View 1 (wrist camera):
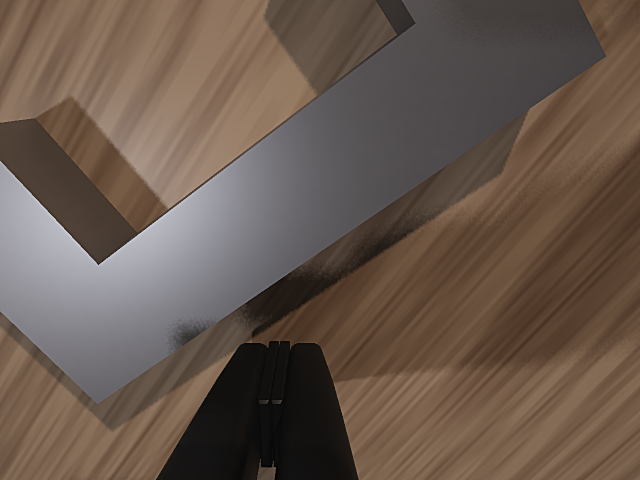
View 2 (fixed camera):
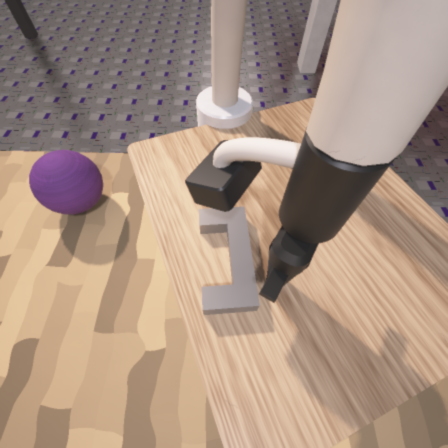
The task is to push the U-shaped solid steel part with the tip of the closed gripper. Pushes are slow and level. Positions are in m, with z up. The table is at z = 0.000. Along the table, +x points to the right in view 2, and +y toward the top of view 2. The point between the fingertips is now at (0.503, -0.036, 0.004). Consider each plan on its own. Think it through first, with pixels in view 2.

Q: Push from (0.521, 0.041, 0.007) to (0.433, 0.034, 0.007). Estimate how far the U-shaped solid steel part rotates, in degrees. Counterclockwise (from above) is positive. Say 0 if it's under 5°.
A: Center of mass: (231, 255)
Path: (284, 216) to (210, 221)
Looking along the push, its line passes 0.047 m right of the center of mass.
Pushing on the right turns it counterclockwise.
Answer: 34

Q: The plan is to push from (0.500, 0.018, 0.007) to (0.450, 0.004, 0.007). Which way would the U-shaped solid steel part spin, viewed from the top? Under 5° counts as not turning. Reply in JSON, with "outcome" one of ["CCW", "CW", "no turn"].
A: Center of mass: (231, 255)
Path: (268, 233) to (224, 244)
Looking along the push, its line passes 0.017 m right of the center of mass.
Pushing on the right turns it counterclockwise.
Answer: {"outcome": "CCW"}
